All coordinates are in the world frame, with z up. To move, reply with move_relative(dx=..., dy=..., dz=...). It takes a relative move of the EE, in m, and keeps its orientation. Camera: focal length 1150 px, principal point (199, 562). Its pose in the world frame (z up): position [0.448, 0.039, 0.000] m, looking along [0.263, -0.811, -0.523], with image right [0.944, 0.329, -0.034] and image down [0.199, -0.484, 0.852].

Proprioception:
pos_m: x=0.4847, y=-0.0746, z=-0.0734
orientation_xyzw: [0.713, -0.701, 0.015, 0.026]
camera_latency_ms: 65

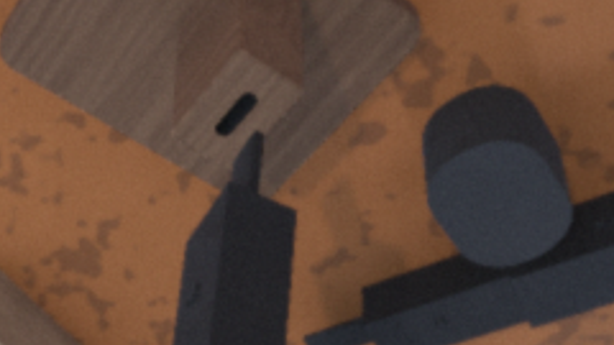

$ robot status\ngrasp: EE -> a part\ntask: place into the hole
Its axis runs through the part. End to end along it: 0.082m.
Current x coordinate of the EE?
0.4847 m

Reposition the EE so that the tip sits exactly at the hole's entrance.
move_relative(dx=-0.0020, dy=-0.0003, dz=-0.0071)

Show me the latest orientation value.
[0.713, -0.701, 0.015, 0.026]
